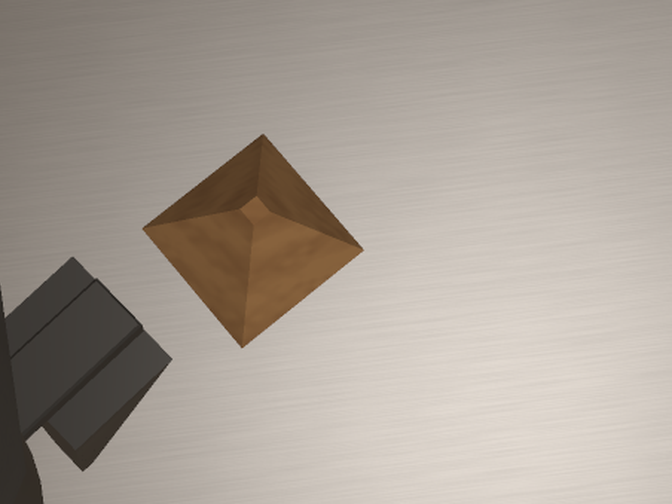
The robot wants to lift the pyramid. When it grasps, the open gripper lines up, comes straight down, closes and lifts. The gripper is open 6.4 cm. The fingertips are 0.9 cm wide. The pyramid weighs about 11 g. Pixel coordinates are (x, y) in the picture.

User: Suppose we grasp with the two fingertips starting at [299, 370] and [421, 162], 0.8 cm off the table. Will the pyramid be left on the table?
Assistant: Yes.
